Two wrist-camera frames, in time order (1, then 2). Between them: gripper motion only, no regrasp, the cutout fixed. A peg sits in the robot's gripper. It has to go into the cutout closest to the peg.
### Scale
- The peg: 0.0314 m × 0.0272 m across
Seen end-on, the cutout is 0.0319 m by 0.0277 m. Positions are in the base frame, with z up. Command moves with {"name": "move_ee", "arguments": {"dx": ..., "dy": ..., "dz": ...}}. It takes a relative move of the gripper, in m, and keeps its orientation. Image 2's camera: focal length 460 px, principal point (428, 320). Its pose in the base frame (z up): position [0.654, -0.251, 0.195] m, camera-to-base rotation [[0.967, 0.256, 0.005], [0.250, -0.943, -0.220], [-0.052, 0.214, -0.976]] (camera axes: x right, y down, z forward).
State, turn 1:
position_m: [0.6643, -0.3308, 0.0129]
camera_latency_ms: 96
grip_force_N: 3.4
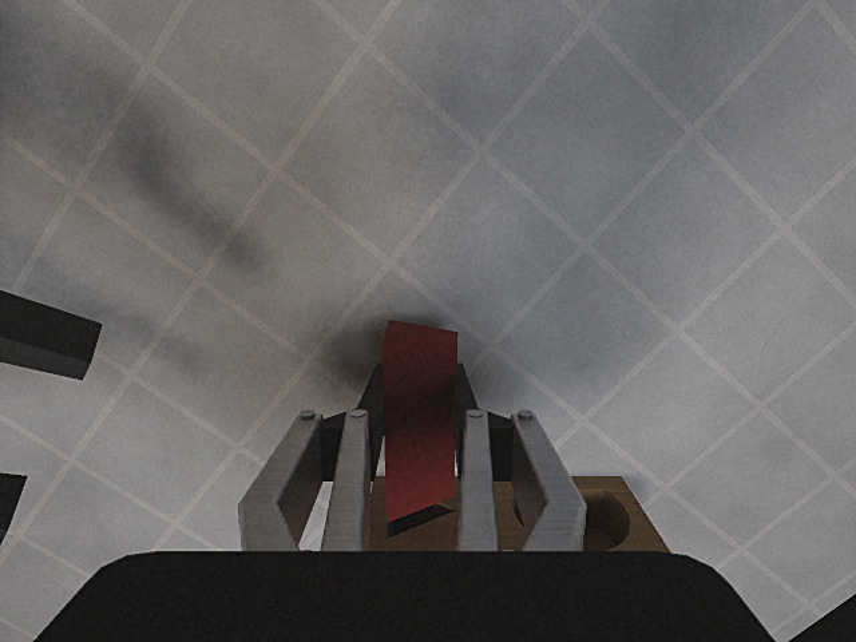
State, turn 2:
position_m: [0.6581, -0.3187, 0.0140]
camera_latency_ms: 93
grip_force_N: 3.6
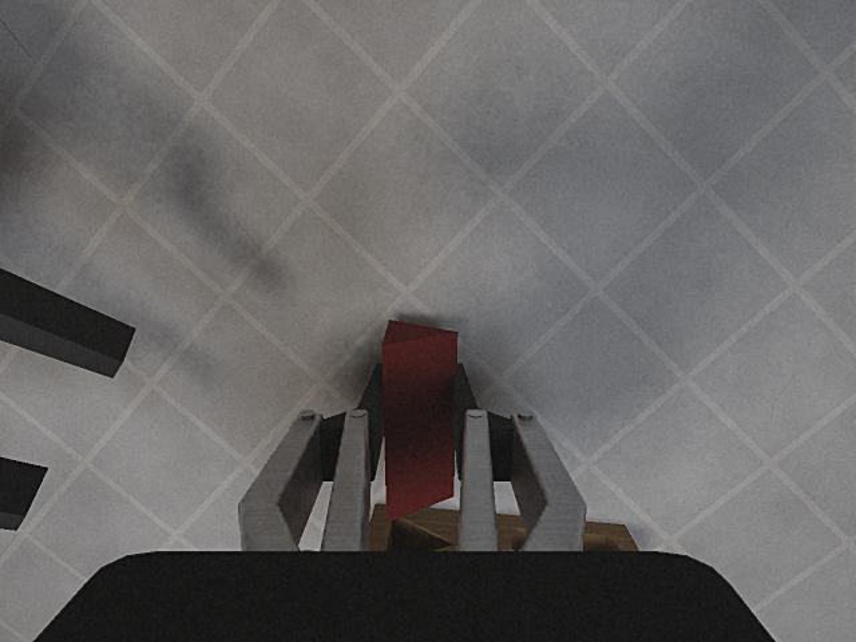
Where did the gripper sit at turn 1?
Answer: [0.6643, -0.3308, 0.0129]

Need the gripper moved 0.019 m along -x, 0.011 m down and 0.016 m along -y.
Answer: {"name": "move_ee", "arguments": {"dx": -0.0190, "dy": -0.0160, "dz": -0.0110}}
